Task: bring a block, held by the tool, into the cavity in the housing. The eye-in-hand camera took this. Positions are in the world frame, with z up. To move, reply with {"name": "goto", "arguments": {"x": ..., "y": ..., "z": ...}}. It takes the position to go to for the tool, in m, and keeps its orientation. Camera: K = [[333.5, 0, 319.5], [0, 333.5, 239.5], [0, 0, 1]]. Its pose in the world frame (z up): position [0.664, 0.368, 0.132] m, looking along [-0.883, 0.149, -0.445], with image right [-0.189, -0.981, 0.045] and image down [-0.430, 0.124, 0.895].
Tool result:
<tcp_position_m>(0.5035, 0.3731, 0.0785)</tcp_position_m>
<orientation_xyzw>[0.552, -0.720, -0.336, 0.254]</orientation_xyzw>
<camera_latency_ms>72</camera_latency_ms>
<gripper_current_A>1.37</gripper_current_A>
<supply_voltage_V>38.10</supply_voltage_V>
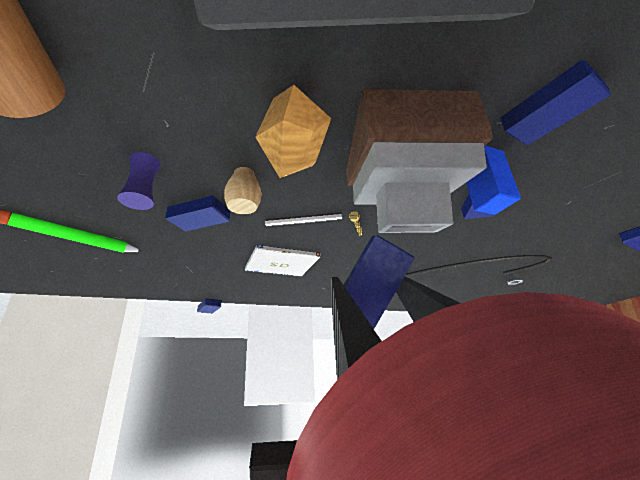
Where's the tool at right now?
(0.5035, 0.3731, 0.0785)
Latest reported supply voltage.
38.10 V
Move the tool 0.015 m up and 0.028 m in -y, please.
{"name": "goto", "arguments": {"x": 0.5035, "y": 0.3451, "z": 0.0935}}
